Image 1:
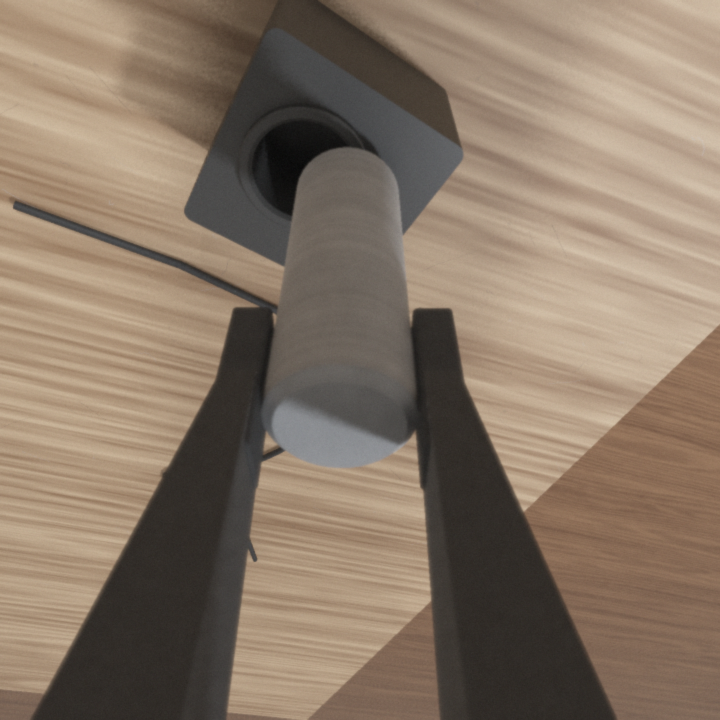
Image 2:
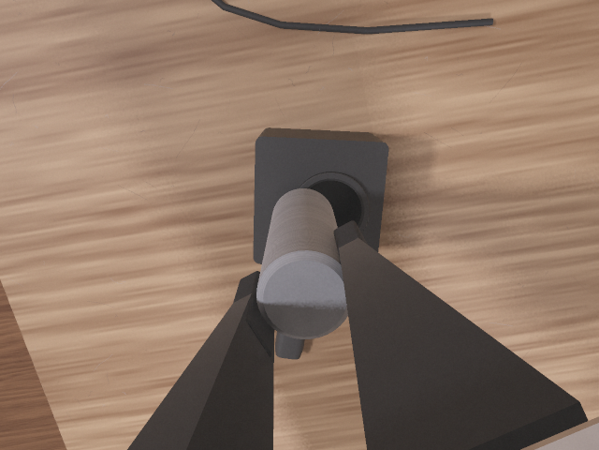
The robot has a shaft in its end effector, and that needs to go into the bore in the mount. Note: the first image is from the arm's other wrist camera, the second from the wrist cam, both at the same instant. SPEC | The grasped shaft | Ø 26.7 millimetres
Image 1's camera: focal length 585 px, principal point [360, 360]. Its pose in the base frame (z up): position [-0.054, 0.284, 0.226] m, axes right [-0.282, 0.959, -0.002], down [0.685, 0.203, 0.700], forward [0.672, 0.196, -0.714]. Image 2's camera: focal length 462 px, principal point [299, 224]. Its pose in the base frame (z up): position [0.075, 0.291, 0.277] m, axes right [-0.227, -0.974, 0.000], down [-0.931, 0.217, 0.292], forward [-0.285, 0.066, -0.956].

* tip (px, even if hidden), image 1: [347, 192]
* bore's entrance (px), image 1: [304, 174]
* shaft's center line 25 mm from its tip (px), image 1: [346, 245]
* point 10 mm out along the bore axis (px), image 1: [301, 193]
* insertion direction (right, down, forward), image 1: [0.00, -0.70, 0.71]
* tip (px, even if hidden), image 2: [303, 217]
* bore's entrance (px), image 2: [330, 211]
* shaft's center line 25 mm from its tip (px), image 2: [303, 235]
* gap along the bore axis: 2 mm
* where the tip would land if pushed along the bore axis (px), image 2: [303, 216]
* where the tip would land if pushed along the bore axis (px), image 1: [348, 189]

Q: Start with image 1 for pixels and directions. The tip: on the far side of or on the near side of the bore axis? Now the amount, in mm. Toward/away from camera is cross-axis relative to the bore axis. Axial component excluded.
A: 3 mm to the far side

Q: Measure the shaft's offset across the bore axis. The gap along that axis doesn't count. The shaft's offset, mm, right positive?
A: 12 mm

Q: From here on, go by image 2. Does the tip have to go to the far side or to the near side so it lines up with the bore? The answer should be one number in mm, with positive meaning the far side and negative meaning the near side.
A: 0

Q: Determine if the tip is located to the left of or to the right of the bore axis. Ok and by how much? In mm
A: 12 mm left

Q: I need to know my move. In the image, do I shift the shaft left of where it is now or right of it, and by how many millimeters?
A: Right of it, 12 mm
